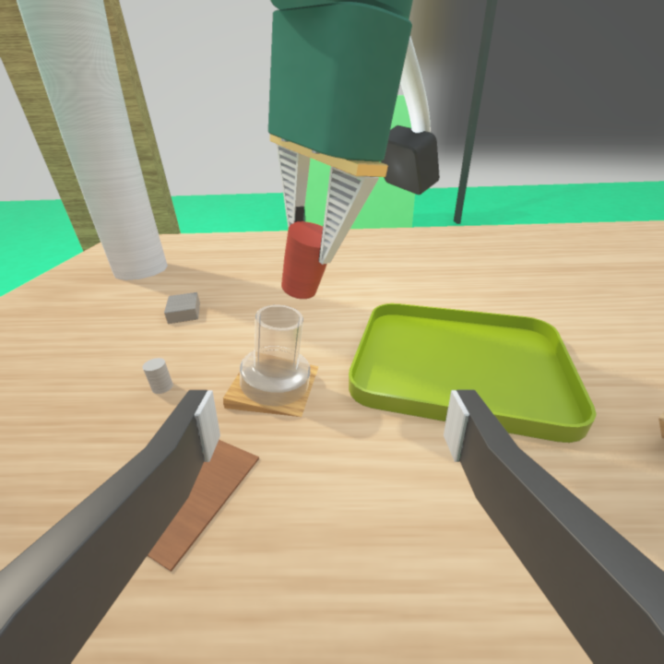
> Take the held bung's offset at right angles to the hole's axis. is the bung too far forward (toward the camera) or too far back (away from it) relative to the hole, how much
too far back, 6 mm
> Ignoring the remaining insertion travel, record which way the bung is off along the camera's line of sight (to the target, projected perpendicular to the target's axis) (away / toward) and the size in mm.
Away, 6 mm
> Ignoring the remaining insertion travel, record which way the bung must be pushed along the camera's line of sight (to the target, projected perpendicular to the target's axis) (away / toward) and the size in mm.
Toward, 6 mm
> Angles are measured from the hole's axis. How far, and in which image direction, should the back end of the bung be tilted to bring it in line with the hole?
6° to the left
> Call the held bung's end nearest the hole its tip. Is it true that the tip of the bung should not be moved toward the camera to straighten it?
No
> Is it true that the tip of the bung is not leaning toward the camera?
Yes
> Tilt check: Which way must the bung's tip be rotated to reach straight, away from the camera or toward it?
The tip must be rotated 10° toward the camera.
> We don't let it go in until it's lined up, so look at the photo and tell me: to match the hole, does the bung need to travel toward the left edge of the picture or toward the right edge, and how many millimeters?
Toward the left edge, 12 mm
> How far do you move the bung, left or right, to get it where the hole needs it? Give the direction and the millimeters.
12 mm left
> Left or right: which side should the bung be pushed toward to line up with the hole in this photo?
left
